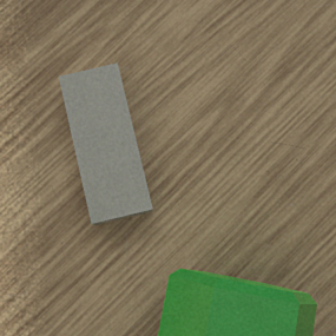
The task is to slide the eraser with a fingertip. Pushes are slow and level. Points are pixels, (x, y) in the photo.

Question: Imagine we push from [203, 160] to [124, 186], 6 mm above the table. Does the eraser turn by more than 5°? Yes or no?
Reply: Yes
